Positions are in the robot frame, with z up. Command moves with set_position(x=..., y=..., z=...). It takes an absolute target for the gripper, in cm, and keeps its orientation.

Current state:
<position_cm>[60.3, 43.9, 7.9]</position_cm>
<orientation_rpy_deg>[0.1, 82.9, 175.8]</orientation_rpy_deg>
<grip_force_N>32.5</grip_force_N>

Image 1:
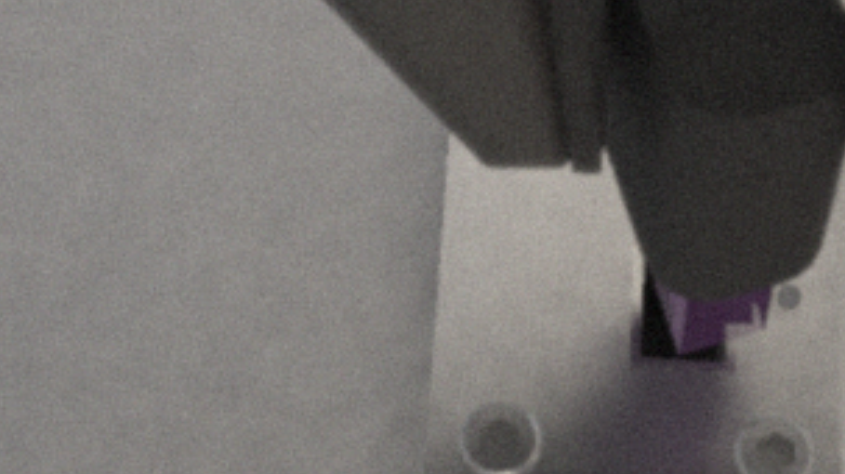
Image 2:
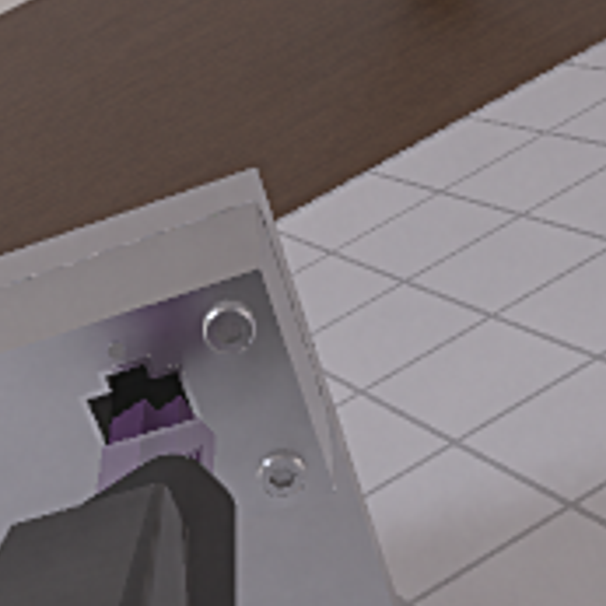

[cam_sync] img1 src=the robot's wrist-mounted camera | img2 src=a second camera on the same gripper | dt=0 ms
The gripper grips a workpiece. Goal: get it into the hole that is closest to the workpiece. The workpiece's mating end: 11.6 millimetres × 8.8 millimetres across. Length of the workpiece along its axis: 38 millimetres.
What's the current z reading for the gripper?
7.9
